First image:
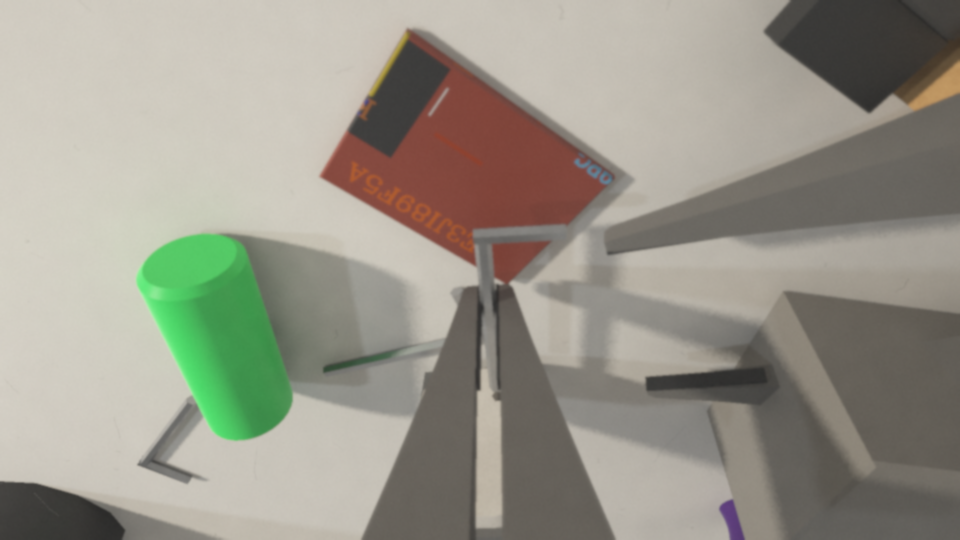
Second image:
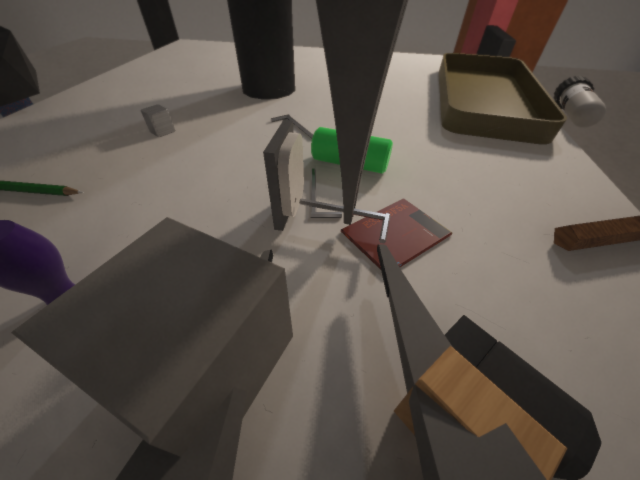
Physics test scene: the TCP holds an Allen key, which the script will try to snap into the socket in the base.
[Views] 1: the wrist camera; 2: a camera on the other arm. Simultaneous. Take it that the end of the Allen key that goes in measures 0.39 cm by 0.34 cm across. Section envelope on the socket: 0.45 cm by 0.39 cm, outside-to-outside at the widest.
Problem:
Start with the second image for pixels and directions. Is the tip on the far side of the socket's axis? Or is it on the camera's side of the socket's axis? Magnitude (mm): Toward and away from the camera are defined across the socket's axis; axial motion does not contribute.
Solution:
Far side, 0.9 mm

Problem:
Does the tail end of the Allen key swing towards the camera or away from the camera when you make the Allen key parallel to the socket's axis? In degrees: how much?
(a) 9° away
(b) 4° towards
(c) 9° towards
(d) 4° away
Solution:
d

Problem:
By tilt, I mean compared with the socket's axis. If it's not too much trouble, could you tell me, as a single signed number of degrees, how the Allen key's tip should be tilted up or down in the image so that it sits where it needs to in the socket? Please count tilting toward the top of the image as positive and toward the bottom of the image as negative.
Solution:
-3°

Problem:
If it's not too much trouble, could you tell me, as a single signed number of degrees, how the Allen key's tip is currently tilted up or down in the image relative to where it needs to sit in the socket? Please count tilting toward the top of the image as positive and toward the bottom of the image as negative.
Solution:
+3°

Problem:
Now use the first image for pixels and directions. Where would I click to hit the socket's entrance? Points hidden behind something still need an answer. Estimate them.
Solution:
(499, 395)

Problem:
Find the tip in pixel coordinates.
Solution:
(496, 387)

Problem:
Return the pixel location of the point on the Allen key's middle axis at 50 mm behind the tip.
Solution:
(483, 248)

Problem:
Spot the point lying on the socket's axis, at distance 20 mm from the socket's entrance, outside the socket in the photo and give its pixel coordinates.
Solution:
(487, 348)

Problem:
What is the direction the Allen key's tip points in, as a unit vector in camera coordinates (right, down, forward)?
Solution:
[0.08, 0.77, 0.63]

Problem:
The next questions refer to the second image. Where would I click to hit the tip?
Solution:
(300, 201)

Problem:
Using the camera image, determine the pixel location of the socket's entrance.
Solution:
(295, 200)

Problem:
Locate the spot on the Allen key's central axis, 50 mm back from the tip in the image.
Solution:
(380, 216)

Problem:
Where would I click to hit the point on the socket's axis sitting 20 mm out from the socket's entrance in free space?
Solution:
(327, 204)

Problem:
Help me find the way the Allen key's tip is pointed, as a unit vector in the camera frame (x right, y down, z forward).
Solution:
[-0.96, -0.21, 0.18]

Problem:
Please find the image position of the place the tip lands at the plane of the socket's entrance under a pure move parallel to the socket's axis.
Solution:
(295, 200)

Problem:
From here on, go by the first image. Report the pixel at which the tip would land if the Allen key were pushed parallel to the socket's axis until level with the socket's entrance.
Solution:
(497, 393)
